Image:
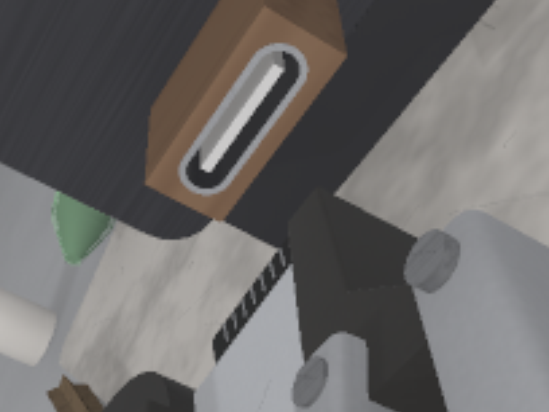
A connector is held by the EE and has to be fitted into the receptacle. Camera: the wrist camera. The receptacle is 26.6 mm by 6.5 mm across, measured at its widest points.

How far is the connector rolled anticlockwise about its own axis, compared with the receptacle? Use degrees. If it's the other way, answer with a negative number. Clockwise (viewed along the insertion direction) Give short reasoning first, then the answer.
Across its leading end, its midline runs from [255, 278] to [293, 295]
Matched to the receptacle, that would run from [255, 278] to [293, 295]
So it's rolled about 0°
So: 0

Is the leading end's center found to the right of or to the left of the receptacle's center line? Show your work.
Leading end at [274, 287], receptacle at [240, 123]
Gap along the axis ≈ 36.2 mm
Pushed straight in, it lands at [265, 138]
Its miss has a component of 23.8 px to the right
Scale that way ≈ 6.54 px/mm
Offset = 23.8 / 6.54 = 3.6 mm
So: Right

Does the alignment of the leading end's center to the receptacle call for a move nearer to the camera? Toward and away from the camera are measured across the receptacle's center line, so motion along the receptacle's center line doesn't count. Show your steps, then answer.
Leading end at [274, 287], receptacle at [240, 123]
Gap along the axis ≈ 36.2 mm
Pushed straight in, it lands at [265, 138]
Its miss has a component of 16.3 px further from the camera
Scale that way ≈ 5.76 px/mm
Offset = 16.3 / 5.76 = 2.8 mm
So: Yes

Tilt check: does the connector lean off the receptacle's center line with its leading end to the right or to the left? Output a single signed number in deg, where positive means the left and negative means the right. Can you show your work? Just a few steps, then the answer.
Leading end at [274, 287]
10 mm back along its center line: [287, 335]
If it were straight, that would be at [278, 338]
The difference has a component of 9.1 px to the right
At about 8.15 px/mm, that's 9.1 / 8.15 = 1.1 mm
Its back end leans asin(1.1 / 10) = 6° that way, so its leading end points to the left
So: 6

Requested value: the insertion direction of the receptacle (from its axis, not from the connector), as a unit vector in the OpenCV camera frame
[0.02, -0.71, 0.70]

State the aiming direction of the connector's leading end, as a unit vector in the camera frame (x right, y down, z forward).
[-0.09, -0.67, 0.73]

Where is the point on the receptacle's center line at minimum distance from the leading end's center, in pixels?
[245, 271]

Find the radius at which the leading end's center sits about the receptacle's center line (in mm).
4.6 mm
